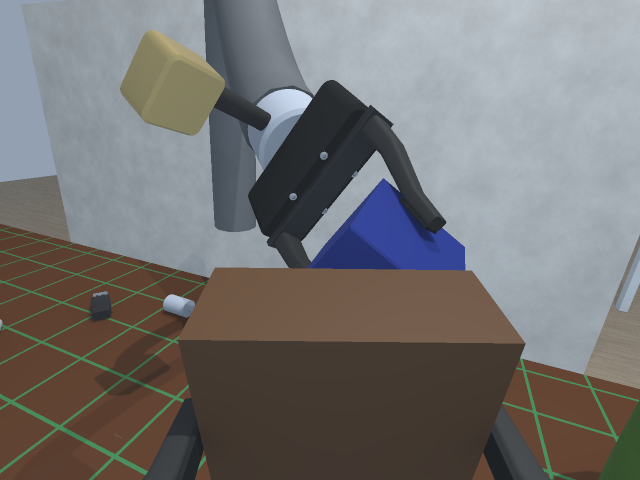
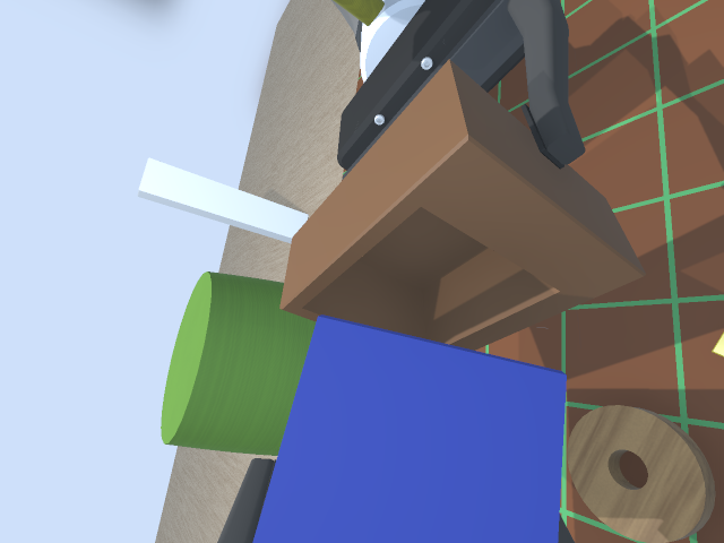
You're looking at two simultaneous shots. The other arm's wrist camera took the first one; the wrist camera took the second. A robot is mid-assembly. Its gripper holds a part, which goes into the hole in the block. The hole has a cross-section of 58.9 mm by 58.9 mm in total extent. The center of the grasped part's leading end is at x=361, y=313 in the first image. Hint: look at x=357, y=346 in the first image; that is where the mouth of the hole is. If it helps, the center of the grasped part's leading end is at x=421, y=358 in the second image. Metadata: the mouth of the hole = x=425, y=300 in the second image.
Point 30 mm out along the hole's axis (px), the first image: x=351, y=298
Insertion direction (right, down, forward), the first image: [0.00, 0.46, -0.89]
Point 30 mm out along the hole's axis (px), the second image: x=433, y=390
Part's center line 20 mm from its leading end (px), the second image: x=409, y=428
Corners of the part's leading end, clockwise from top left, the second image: x=322, y=314, x=561, y=371, x=487, y=387, x=337, y=351
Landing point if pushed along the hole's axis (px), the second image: x=417, y=304
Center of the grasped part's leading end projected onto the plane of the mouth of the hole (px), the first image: x=367, y=346

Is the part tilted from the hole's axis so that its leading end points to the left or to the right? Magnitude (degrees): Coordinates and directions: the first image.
20° left

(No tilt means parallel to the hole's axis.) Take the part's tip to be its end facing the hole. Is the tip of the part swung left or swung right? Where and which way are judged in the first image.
It's swung left.

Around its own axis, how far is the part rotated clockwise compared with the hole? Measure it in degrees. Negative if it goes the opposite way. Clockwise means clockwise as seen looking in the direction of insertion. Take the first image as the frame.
-34

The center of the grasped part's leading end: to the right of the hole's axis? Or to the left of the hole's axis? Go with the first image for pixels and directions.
Right

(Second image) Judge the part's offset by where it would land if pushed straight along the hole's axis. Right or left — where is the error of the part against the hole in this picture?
Left
